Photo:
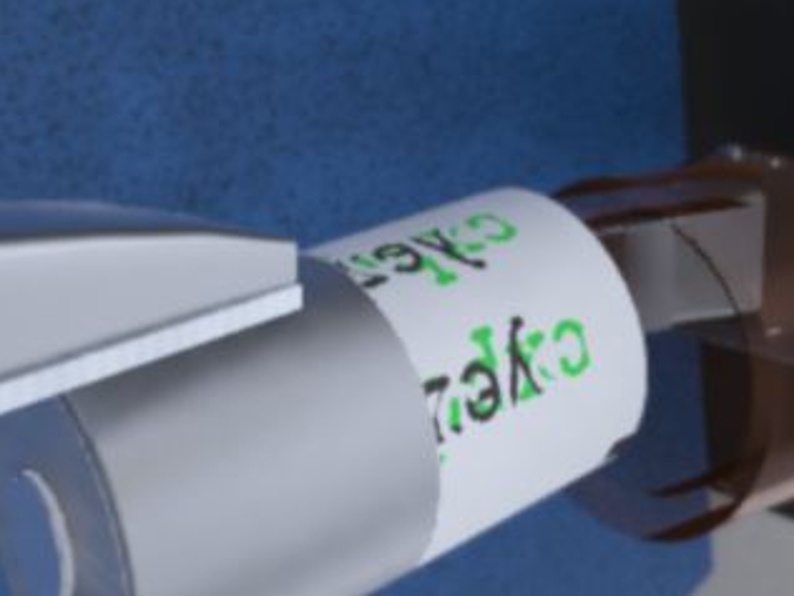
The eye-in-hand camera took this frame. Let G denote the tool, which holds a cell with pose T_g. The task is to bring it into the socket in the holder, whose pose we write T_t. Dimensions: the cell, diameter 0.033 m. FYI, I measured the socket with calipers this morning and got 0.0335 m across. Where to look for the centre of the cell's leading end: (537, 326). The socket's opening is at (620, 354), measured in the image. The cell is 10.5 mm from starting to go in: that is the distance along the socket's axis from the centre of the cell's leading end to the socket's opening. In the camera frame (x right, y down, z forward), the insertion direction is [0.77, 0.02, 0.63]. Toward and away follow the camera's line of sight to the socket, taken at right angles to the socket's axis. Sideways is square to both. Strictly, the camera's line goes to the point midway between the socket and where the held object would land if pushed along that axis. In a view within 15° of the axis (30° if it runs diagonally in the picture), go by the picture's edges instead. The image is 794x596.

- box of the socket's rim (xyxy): [522, 214, 737, 501]
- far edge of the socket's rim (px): (528, 375)
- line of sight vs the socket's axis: 42.6 deg
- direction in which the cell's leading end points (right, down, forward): [0.77, -0.12, 0.63]
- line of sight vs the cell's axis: 49.3 deg
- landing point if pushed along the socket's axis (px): (597, 312)
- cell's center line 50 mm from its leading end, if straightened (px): (157, 410)
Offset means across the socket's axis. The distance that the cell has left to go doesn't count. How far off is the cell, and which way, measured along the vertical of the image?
5.4 mm toward the top
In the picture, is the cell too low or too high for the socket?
It's too high in the picture.
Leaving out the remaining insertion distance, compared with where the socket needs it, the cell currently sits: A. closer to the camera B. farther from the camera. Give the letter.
B
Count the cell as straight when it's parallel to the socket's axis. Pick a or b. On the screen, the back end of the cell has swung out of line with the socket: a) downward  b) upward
a
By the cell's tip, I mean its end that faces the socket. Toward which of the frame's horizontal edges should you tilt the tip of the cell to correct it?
Toward the bottom edge
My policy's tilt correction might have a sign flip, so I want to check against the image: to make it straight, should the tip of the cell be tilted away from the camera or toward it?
The tip should be tilted away from the camera.
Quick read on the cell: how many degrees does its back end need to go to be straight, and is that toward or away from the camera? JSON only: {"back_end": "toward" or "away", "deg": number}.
{"back_end": "toward", "deg": 3.2}
